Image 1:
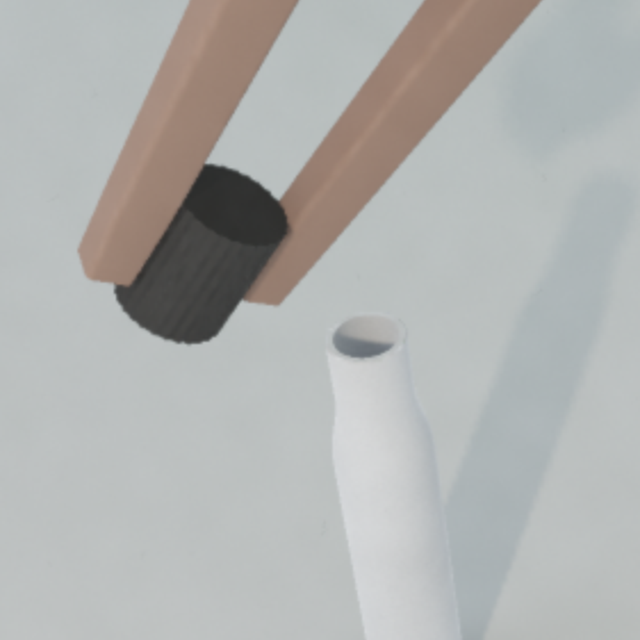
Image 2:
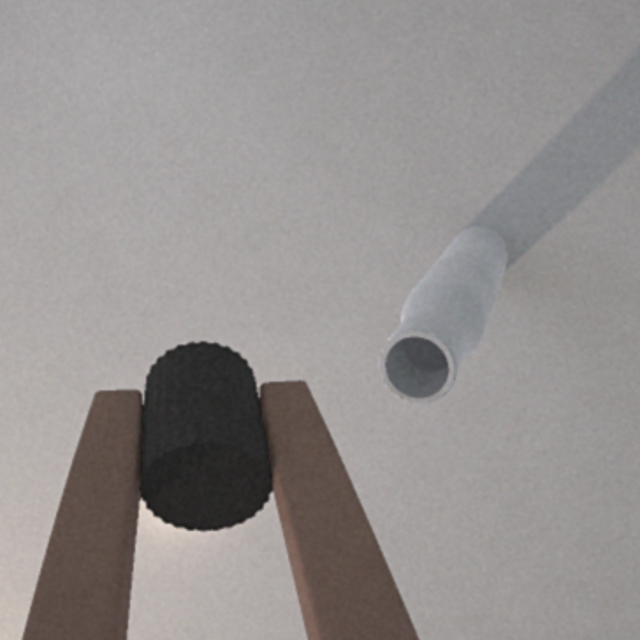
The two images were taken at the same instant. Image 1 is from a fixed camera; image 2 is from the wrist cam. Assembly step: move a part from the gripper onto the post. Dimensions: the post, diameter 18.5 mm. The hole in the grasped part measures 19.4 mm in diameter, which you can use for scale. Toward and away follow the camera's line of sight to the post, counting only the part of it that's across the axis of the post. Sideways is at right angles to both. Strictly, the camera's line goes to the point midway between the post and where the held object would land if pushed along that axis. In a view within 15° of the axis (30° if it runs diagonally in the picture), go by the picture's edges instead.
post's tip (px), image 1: (366, 336)
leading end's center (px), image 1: (169, 302)
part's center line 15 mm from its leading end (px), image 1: (201, 254)
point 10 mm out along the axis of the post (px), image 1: (361, 303)
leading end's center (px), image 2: (200, 387)
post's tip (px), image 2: (416, 367)
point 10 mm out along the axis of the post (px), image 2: (406, 385)
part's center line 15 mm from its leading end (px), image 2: (203, 434)
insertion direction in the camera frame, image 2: [0.46, -0.33, 0.82]
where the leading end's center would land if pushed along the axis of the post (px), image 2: (258, 343)
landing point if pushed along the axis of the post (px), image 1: (193, 399)
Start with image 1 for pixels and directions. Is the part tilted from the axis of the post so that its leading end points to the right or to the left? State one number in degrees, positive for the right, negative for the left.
-34
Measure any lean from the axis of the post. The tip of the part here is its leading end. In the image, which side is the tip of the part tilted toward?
Left
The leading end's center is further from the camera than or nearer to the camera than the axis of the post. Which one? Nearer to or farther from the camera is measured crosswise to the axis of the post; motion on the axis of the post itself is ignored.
nearer
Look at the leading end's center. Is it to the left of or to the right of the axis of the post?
left
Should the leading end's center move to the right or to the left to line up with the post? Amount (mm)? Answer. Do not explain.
39.2 mm right
